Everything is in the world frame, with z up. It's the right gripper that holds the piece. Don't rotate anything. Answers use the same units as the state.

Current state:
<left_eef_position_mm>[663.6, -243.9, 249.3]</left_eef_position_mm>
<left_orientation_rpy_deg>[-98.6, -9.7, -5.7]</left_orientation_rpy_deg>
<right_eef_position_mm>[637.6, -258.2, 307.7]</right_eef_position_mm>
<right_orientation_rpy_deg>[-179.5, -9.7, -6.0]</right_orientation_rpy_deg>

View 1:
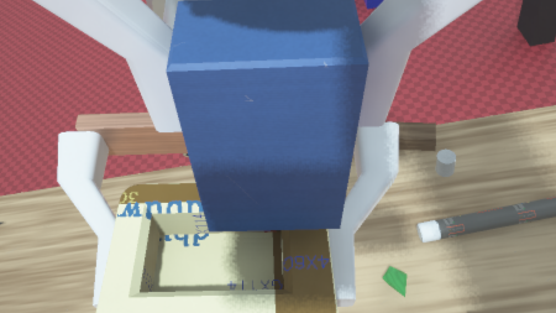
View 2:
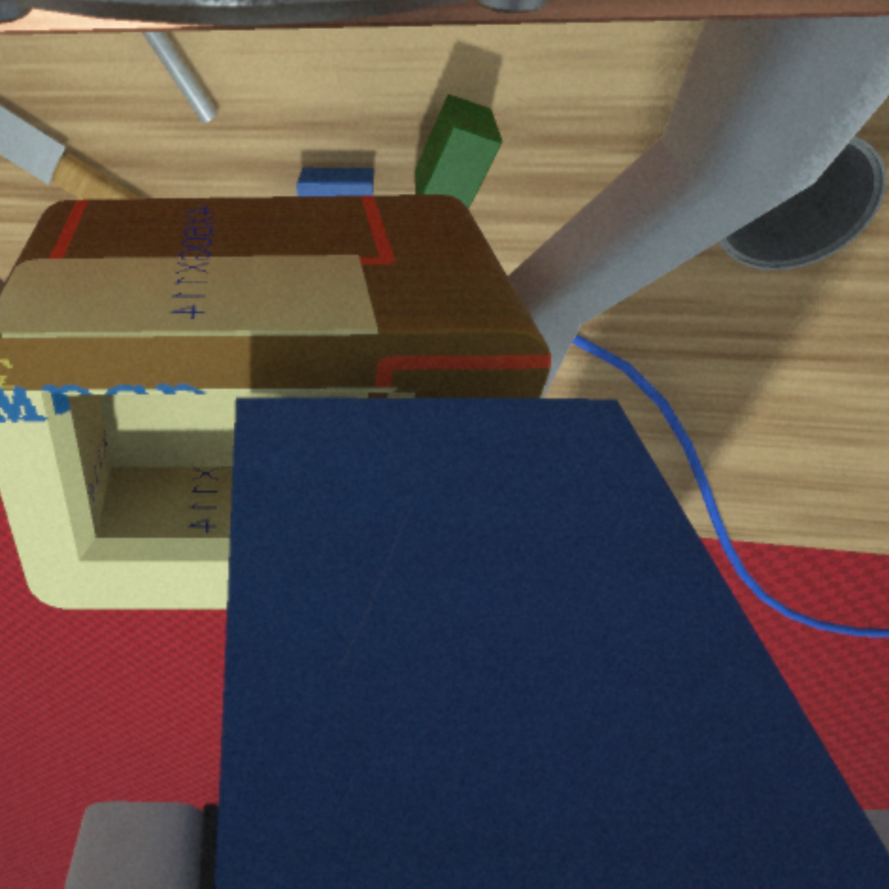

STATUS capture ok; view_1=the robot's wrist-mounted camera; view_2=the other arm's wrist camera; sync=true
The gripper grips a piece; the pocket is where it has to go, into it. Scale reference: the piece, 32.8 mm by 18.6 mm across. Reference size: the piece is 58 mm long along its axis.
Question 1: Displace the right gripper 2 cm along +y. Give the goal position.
[637.6, -238.2, 307.7]

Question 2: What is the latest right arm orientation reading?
[-179.5, -9.7, -6.0]
